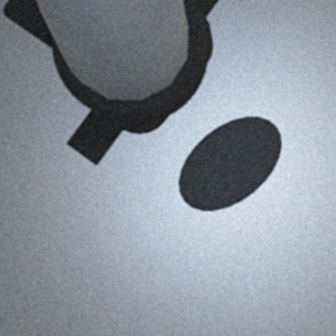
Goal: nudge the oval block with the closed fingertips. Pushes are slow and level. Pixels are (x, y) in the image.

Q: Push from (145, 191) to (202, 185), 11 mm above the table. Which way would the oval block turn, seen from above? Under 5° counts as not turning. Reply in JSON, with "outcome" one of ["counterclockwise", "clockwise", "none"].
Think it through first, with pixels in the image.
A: In the image, it goes mostly right.
The center of mass is at (230, 163).
The push's line passes below the center of mass.
Pushing right, below the center of mass, turns it counterclockwise.
Answer: {"outcome": "counterclockwise"}
